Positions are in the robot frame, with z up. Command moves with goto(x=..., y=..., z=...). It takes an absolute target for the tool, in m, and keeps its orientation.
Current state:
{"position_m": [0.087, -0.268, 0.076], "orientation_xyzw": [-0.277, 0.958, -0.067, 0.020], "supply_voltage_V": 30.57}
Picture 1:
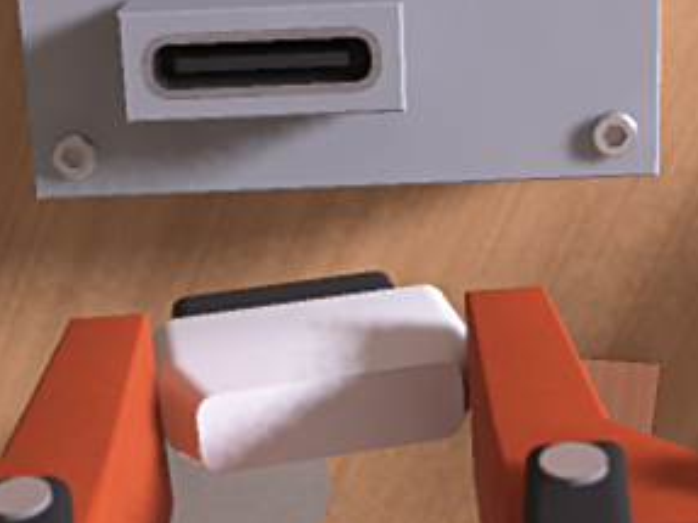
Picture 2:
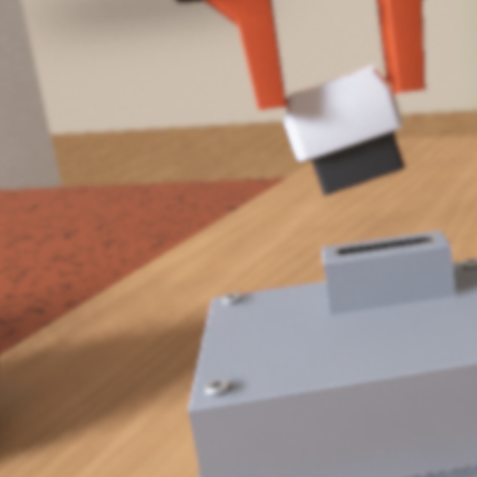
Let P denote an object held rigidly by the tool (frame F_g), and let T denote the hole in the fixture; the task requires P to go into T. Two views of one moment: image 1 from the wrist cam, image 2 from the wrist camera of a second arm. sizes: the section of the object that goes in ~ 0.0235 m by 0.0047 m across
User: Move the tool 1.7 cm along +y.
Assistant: goto(x=0.087, y=-0.251, z=0.076)

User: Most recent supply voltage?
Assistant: 30.57 V
